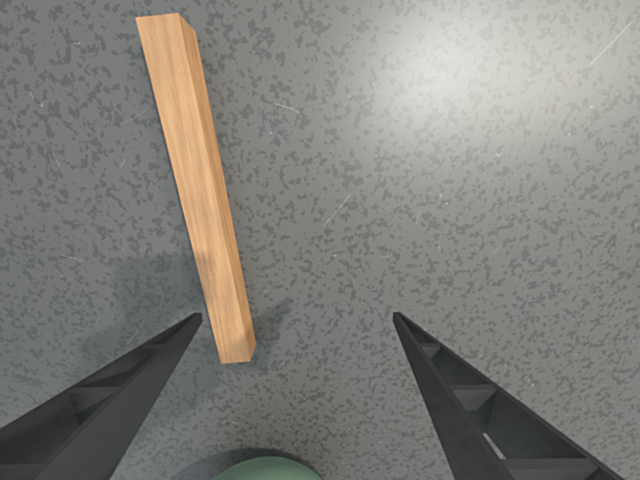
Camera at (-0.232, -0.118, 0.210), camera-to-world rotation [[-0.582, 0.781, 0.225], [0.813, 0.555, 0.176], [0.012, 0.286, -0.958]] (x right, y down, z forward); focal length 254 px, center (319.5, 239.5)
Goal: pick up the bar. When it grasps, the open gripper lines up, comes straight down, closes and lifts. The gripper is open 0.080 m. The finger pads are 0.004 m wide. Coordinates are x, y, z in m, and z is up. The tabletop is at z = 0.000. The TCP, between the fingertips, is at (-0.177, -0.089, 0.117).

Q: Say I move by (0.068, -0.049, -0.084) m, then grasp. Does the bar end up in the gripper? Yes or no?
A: No

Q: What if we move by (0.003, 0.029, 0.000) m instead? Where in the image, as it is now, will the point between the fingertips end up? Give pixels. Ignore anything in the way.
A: (348, 354)

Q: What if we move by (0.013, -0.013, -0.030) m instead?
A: (267, 289)
